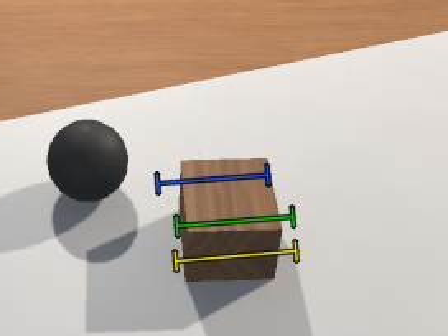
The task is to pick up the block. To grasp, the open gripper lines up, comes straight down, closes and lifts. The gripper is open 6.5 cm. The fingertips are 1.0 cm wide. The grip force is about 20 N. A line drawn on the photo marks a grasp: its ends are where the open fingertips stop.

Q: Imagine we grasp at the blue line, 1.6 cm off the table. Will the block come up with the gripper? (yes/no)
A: no
